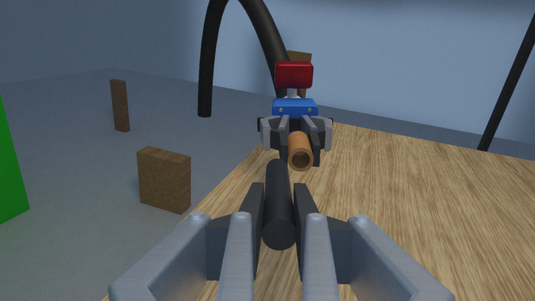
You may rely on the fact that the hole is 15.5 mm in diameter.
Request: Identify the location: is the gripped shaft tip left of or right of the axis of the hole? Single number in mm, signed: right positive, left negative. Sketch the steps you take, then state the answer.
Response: Leading end at (277, 168), hole at (300, 159)
Gap along the axis ≈ 48.6 mm
Pushed straight in, it lands at (277, 146)
Its miss has a component of 22.1 px left
Scale that way ≈ 1.19 px/mm
Offset = 22.1 / 1.19 = 18.6 mm
=> -18.6
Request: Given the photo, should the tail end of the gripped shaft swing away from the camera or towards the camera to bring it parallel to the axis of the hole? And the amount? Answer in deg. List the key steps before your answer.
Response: Leading end at (277, 168)
50 mm back along its center line: (278, 199)
If it were straight, that would be at (276, 205)
The difference has a component of 5.3 px towards the camera
At about 1.68 px/mm, that's 5.3 / 1.68 = 3.2 mm
Its tail end leans asin(3.2 / 50) = 4° that way, so its leading end points away from the camera
=> away, 4 degrees
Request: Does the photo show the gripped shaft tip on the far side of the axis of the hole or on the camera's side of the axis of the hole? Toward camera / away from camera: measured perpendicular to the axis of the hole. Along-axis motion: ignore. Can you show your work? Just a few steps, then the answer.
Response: Leading end at (277, 168), hole at (300, 159)
Gap along the axis ≈ 48.6 mm
Pushed straight in, it lands at (277, 146)
Its miss has a component of 15.5 px towards the camera
Scale that way ≈ 1.12 px/mm
Offset = 15.5 / 1.12 = 13.8 mm
=> camera's side
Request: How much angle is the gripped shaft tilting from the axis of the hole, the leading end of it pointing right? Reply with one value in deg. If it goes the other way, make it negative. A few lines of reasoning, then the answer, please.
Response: Leading end at (277, 168)
50 mm back along its center line: (278, 199)
If it were straight, that would be at (276, 205)
The difference has a component of 2.7 px right
At about 1.89 px/mm, that's 2.7 / 1.89 = 1.4 mm
Its tail end leans asin(1.4 / 50) = 2° that way, so its leading end points left
=> -2
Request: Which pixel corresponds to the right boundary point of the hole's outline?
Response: (310, 159)
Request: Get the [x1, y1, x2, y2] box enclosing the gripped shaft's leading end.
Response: [266, 158, 287, 178]
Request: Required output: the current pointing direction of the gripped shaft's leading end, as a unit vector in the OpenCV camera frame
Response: [0.02, -0.28, 0.96]
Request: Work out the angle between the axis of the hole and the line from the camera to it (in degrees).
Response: 21 degrees
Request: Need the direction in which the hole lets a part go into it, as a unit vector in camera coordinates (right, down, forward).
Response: [0.04, -0.34, 0.94]
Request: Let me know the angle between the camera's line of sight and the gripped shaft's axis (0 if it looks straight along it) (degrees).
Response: 19 degrees
